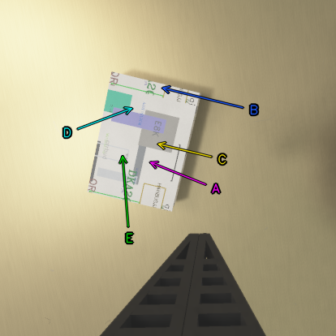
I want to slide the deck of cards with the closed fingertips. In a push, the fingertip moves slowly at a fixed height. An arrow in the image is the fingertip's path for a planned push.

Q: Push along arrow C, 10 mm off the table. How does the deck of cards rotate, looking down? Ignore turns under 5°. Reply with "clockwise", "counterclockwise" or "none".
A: none
